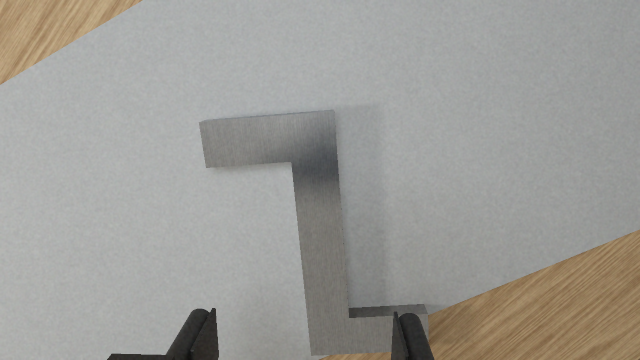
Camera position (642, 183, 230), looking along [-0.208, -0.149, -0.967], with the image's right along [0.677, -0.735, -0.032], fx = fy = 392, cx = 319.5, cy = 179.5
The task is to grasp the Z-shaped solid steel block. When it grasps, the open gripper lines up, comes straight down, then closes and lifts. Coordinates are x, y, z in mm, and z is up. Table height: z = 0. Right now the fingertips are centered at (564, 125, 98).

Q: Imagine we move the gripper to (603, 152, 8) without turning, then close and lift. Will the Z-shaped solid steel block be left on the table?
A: Yes
